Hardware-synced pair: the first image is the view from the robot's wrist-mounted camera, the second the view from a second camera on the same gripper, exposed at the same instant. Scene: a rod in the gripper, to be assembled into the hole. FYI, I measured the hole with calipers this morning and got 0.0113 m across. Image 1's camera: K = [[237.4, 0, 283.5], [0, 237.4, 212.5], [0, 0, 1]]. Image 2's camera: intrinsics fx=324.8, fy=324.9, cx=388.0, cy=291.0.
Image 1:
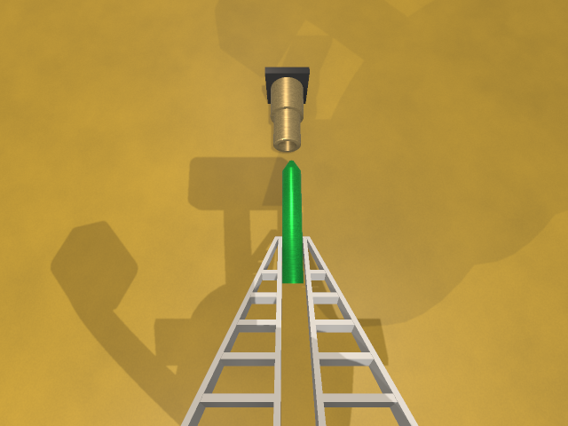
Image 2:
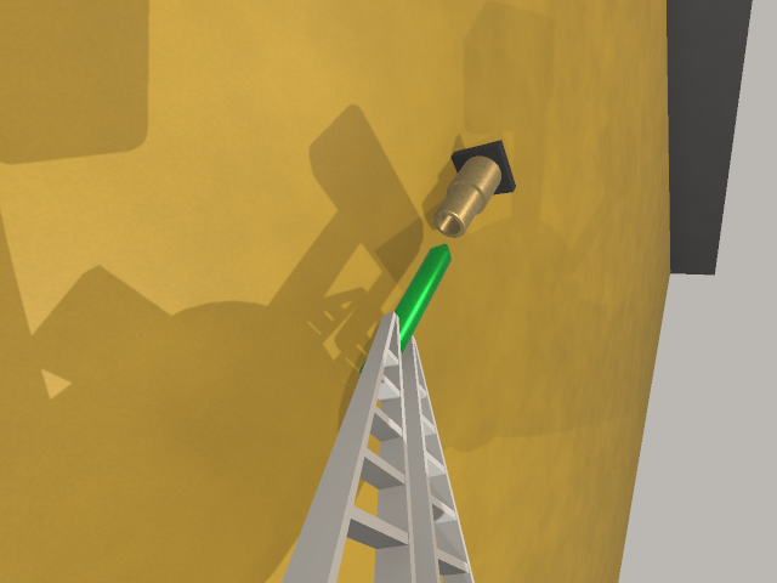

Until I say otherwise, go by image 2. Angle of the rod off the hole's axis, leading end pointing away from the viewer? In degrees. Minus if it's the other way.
3
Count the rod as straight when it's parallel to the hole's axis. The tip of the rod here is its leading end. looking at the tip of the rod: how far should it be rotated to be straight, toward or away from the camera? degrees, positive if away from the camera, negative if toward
-3°
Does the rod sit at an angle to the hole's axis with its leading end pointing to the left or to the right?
Left
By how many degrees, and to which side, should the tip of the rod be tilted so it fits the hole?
2° to the right
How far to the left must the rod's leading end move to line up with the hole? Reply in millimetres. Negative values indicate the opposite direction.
4
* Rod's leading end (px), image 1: (291, 161)
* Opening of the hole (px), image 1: (287, 146)
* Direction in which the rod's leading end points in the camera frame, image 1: [0.00, -0.96, 0.29]
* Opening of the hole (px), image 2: (448, 225)
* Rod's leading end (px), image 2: (445, 246)
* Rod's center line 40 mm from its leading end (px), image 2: (405, 319)
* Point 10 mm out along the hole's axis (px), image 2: (438, 240)
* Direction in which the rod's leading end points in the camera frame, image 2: [0.46, -0.75, 0.47]
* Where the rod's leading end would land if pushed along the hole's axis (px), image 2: (456, 228)
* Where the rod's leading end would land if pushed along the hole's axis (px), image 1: (291, 143)
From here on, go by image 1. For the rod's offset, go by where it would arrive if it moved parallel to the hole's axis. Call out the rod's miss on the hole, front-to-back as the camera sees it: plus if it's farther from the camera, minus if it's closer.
-3 mm
